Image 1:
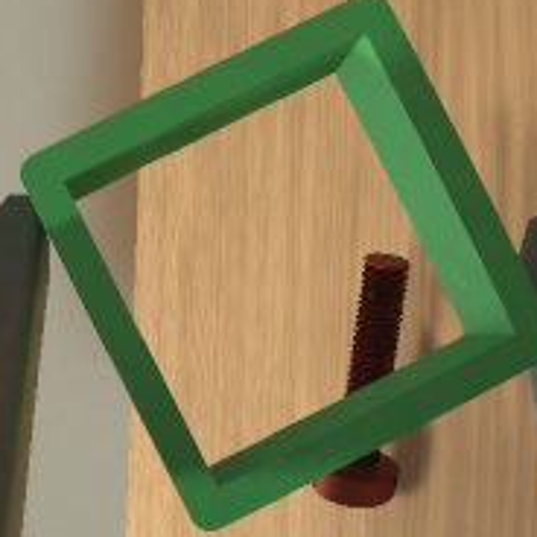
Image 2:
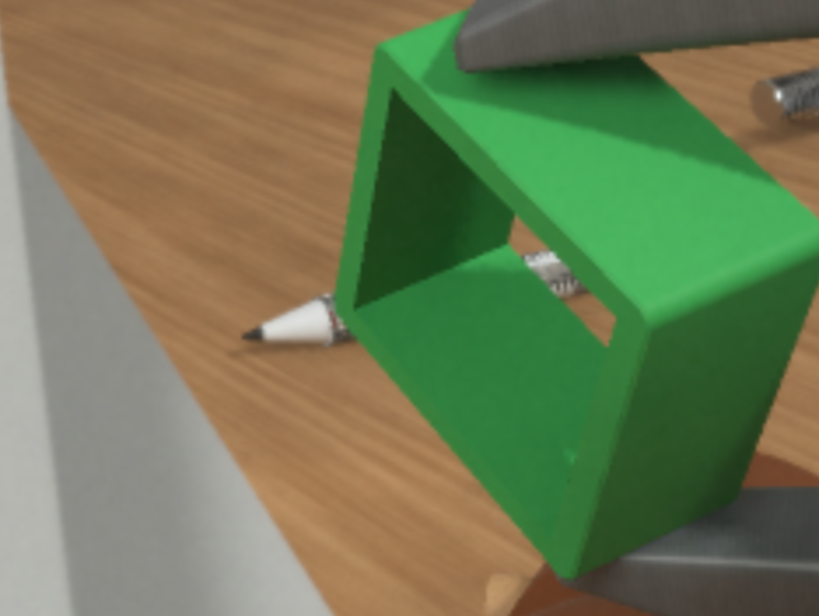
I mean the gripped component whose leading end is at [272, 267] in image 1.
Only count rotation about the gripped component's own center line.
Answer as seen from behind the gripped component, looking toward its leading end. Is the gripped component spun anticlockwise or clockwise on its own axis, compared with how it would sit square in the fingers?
Anticlockwise
